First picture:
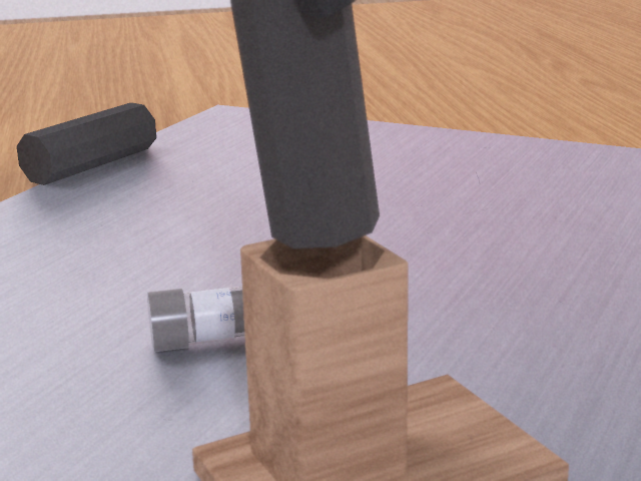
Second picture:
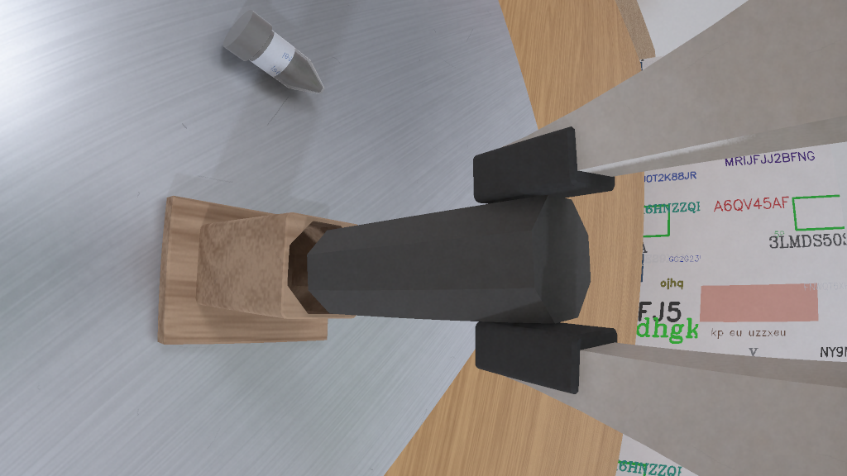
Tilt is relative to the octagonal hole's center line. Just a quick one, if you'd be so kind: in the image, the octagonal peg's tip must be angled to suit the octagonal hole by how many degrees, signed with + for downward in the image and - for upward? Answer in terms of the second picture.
-2°
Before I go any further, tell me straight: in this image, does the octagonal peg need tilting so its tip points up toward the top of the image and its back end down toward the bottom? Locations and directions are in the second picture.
Yes
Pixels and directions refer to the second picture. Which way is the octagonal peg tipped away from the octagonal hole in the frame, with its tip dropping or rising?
dropping
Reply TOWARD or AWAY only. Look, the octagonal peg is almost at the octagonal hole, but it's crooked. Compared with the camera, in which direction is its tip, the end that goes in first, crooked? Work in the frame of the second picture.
AWAY
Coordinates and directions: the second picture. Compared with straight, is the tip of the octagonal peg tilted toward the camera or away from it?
The tip is tilted 7° away from the camera.
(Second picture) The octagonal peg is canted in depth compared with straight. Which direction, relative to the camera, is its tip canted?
Away from the camera
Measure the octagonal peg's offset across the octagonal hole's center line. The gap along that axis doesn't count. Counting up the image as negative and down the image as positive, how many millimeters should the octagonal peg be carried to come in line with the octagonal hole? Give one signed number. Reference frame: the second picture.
-0.7 mm
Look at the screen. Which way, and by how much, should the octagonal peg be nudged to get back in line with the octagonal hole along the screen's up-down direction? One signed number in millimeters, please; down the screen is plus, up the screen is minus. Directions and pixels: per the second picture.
-0.7 mm
